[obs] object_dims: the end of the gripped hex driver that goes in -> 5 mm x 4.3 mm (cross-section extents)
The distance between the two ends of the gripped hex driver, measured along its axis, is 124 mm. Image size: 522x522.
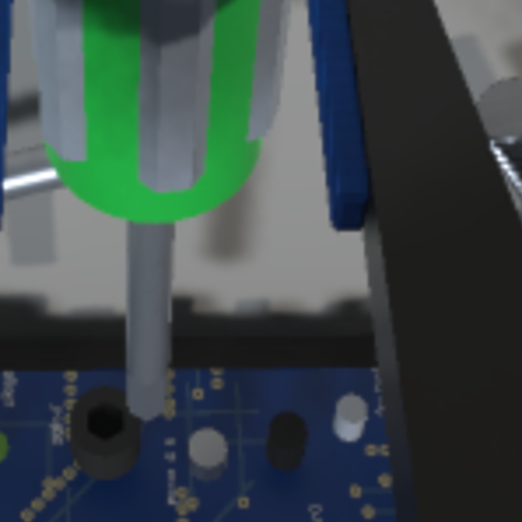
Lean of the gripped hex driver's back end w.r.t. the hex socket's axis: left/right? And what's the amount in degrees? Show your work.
Tip at (146, 402)
50 mm back along its center line: (151, 176)
If it were straight, that would be at (151, 176)
The difference has a component of 0.4 px right
At about 10.16 px/mm, that's 0.4 / 10.16 = 0.0 mm
Its back end leans asin(0.0 / 50) = 0° that way
Final answer: 0°
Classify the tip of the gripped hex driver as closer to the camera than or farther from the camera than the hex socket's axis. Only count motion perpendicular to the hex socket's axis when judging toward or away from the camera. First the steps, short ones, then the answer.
Tip at (146, 402), hex socket at (105, 420)
Gap along the axis ≈ 8.9 mm
Pushed straight in, it lands at (145, 434)
Its miss has a component of 13.8 px closer to the camera
Scale that way ≈ 7.95 px/mm
Offset = 13.8 / 7.95 = 1.7 mm
Final answer: Closer
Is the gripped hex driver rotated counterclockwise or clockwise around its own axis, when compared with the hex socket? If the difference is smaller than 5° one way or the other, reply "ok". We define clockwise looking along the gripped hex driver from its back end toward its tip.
ok
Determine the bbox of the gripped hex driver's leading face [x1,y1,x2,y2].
[128, 383, 164, 421]
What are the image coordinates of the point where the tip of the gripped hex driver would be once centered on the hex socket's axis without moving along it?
(104, 388)
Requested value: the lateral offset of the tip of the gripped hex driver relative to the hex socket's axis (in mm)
5.3
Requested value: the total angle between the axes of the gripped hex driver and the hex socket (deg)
0
